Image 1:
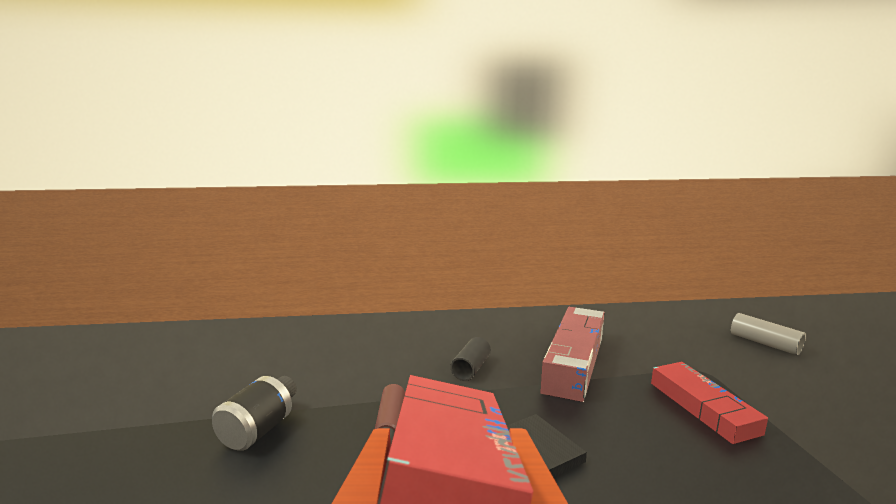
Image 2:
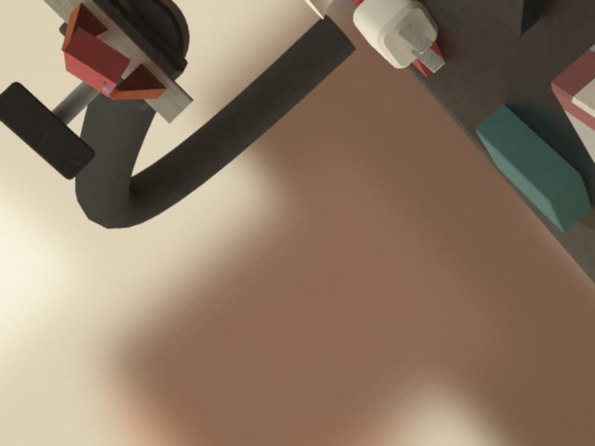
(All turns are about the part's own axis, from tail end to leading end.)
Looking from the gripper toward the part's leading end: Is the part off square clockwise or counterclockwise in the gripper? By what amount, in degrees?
clockwise, 13°
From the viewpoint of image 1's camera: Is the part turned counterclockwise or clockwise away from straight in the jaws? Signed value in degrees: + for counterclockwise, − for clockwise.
-13
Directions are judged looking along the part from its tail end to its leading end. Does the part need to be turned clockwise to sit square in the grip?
no
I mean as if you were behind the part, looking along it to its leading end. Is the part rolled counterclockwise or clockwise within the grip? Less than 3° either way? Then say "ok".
clockwise
